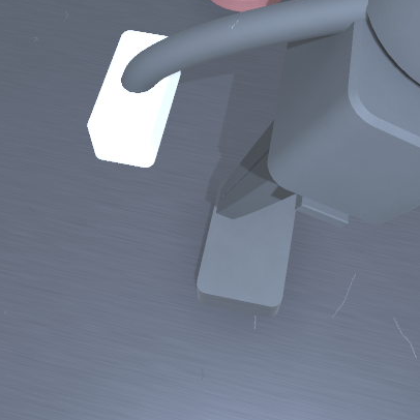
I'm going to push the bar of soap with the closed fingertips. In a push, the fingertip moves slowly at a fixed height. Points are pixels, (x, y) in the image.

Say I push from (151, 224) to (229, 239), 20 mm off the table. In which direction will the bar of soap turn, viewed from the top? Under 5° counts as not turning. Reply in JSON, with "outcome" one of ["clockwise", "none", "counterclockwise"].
{"outcome": "none"}
